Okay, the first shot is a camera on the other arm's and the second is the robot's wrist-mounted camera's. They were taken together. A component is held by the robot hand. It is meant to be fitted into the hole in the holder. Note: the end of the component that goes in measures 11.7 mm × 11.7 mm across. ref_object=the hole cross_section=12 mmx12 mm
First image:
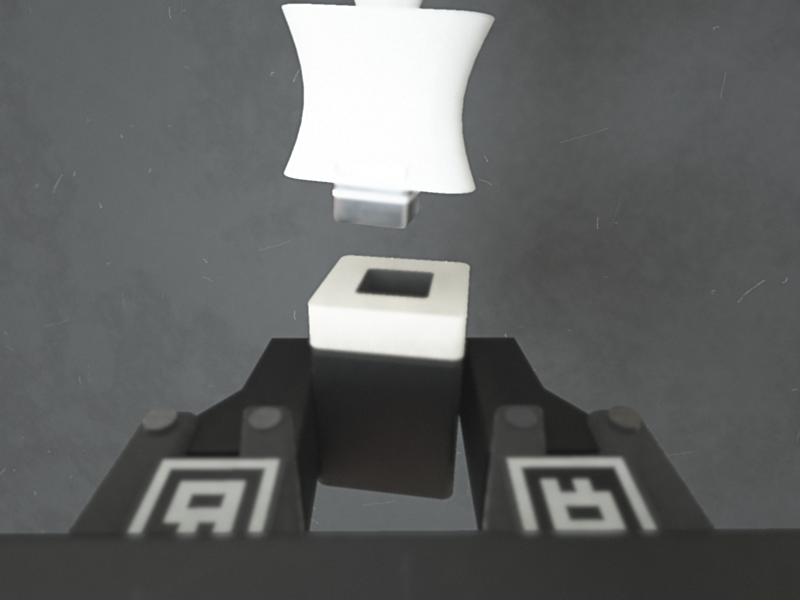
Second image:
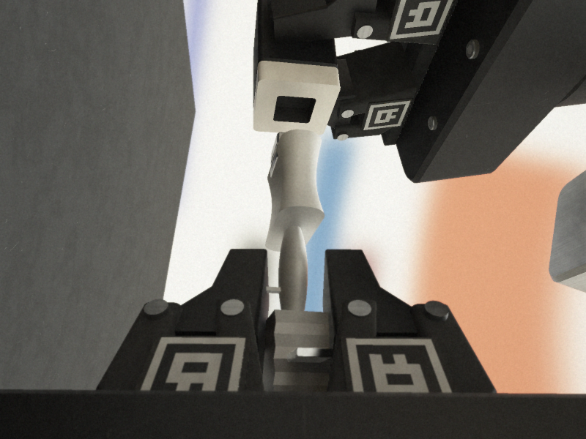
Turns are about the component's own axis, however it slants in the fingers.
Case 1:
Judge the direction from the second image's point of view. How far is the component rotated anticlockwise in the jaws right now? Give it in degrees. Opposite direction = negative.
-13

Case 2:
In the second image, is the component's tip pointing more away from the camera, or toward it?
away
